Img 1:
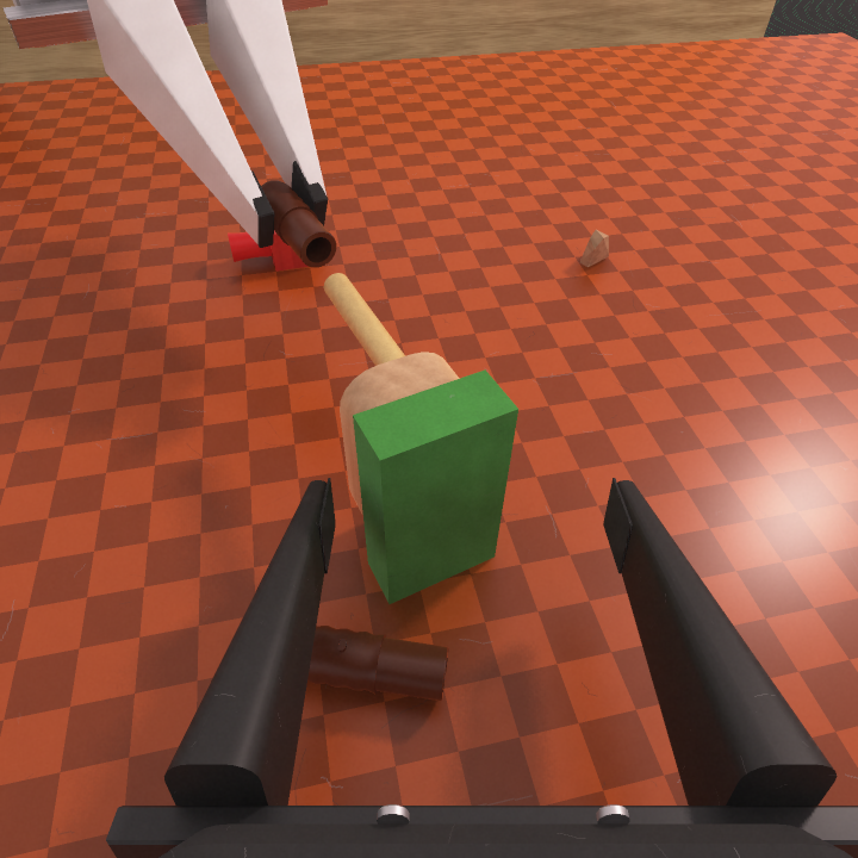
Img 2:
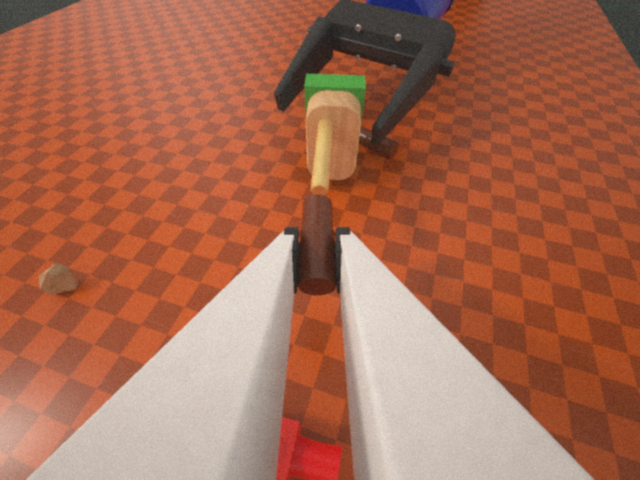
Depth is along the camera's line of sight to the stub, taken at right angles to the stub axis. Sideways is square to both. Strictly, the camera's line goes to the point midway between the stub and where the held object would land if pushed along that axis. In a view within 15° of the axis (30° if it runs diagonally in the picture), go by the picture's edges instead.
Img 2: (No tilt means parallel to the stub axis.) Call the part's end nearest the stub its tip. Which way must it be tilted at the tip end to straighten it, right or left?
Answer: right

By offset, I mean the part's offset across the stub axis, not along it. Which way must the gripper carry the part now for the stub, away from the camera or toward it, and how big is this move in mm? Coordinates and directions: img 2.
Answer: Away from the camera, 5.1 mm.
